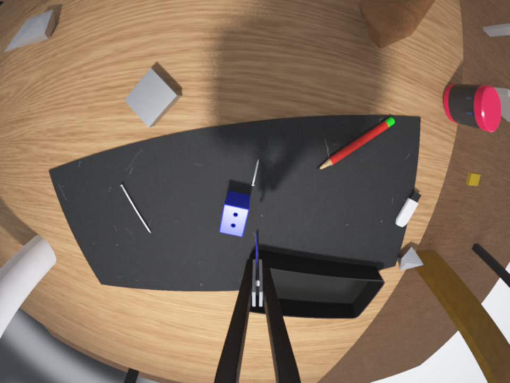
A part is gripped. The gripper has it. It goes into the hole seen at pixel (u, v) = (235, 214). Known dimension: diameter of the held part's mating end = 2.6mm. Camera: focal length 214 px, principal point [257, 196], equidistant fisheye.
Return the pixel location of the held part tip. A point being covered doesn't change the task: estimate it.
[257, 228]

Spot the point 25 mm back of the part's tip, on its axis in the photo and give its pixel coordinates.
[257, 243]

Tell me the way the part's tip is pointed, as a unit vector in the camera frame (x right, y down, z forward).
[0.00, -0.40, 0.92]

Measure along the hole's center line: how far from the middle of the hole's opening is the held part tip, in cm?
0.14 cm

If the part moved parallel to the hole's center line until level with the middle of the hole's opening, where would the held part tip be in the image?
[257, 228]

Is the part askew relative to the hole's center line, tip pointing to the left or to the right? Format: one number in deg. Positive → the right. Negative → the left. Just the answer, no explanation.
0

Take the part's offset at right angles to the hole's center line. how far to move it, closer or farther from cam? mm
closer, 13.0 mm

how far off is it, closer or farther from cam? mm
farther, 13.0 mm
